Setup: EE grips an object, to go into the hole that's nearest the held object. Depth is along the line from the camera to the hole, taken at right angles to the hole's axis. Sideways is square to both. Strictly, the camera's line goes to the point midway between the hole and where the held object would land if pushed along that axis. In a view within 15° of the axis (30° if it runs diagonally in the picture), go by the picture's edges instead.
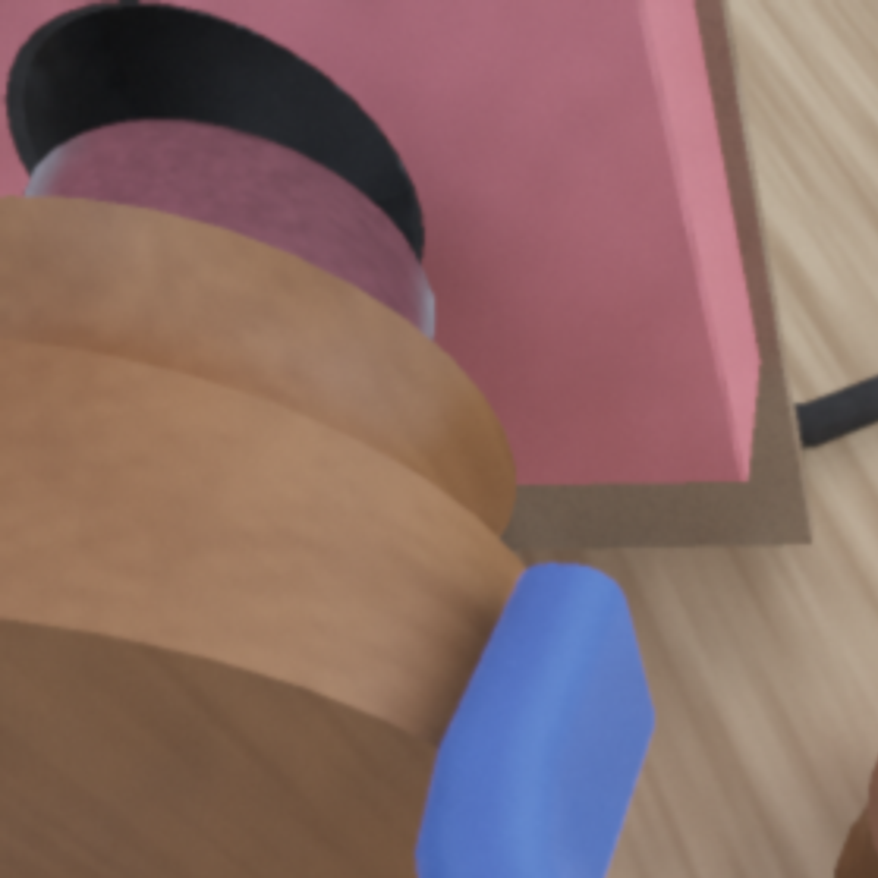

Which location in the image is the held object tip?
(243, 267)
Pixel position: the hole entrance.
(225, 186)
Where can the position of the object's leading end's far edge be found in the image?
(197, 365)
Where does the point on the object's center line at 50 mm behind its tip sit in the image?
(110, 777)
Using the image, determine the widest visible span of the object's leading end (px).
408 px
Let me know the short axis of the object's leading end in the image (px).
235 px
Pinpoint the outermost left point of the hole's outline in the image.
(22, 80)
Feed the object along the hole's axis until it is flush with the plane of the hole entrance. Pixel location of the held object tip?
(273, 197)
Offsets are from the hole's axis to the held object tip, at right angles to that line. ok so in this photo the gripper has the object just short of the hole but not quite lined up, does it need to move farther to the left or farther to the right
farther to the left
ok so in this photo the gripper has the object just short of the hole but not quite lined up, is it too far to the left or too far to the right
too far to the right
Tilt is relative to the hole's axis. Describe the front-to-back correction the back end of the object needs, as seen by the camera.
Leaning toward the camera
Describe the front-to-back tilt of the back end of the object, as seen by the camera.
Leaning away from the camera
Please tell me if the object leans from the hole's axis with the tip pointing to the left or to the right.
Left
